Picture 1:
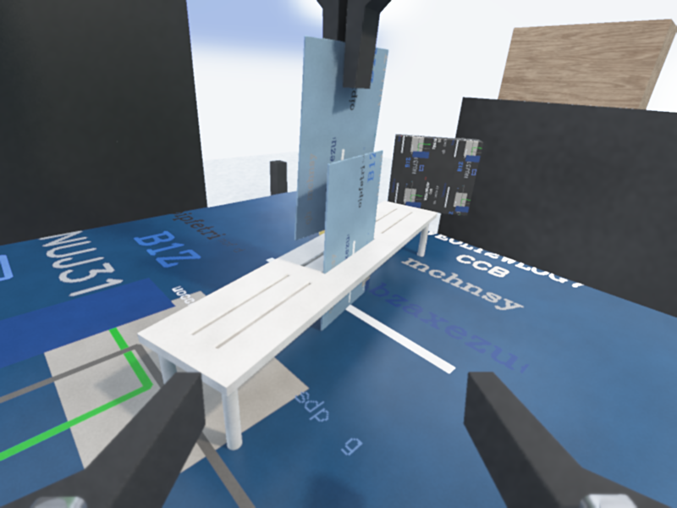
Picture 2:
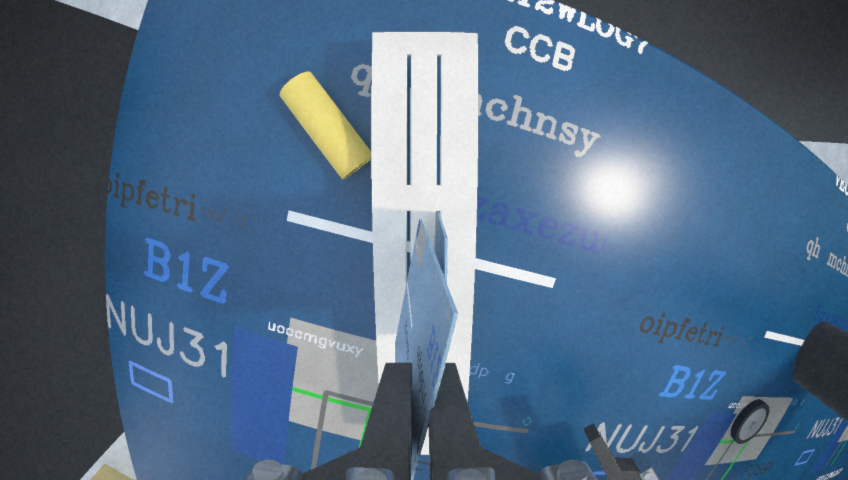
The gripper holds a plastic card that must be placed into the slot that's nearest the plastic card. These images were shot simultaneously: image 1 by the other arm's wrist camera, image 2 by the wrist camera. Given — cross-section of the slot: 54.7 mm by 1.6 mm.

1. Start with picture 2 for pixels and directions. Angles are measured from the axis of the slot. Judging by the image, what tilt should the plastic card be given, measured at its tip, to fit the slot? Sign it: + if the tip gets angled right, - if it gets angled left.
4°

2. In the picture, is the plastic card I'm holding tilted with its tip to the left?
Yes

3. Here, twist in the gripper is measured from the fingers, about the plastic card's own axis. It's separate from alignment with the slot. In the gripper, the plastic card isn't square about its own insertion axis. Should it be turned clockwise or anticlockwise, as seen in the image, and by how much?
anticlockwise, 11°

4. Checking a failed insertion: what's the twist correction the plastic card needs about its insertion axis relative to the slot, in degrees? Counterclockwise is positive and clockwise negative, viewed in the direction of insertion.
11°

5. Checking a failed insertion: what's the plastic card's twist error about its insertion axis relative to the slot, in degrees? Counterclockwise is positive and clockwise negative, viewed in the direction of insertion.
-11°

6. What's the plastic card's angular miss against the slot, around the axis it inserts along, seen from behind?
11 degrees clockwise
